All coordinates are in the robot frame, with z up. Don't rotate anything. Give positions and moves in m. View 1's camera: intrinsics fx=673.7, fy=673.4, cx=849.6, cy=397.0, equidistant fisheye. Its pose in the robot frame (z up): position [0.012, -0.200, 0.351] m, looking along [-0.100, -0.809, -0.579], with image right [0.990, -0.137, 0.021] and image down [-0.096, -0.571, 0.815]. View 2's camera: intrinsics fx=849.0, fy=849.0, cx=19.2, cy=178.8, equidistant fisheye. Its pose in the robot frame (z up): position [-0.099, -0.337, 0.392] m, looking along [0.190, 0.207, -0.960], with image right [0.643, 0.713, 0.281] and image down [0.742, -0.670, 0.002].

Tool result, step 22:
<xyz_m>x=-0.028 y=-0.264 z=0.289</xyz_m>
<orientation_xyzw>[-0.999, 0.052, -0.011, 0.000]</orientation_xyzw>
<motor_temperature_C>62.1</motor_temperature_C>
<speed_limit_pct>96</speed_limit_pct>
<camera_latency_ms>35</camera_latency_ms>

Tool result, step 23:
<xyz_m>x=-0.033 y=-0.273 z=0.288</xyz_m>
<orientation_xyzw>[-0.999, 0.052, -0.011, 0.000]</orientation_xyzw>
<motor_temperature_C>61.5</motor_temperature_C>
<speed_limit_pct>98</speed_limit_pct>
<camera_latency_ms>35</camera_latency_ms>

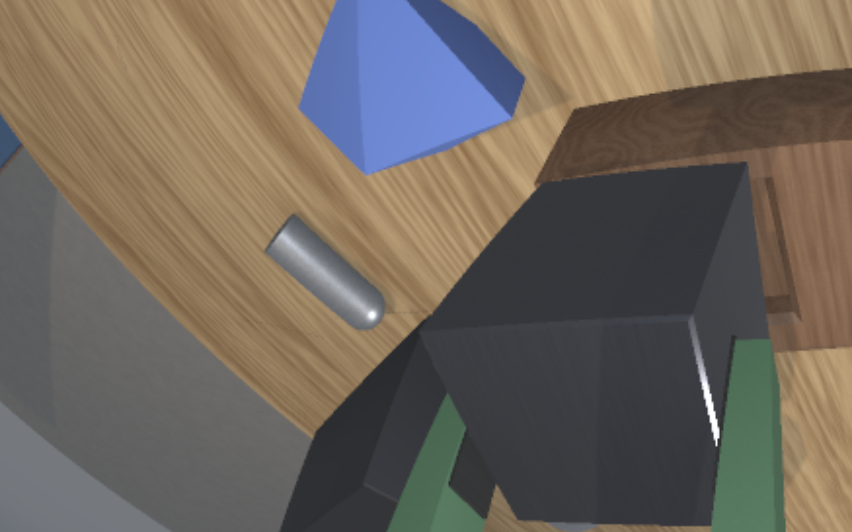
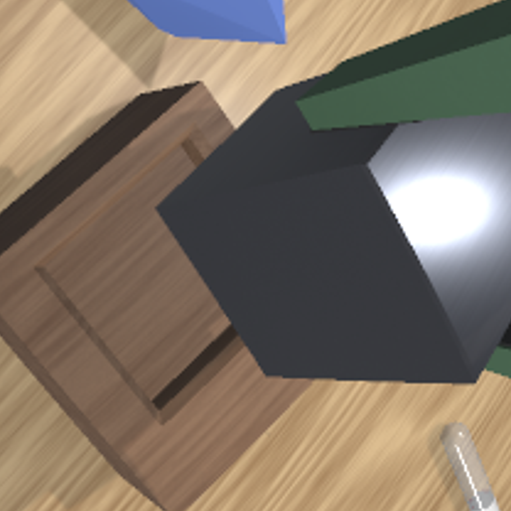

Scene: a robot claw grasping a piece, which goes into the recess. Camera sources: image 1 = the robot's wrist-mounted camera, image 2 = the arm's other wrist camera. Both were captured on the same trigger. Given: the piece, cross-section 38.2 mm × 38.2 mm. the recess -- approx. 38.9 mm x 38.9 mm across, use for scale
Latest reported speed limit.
98%
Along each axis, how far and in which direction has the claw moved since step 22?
x=-0.005 y=-0.009 z=-0.001
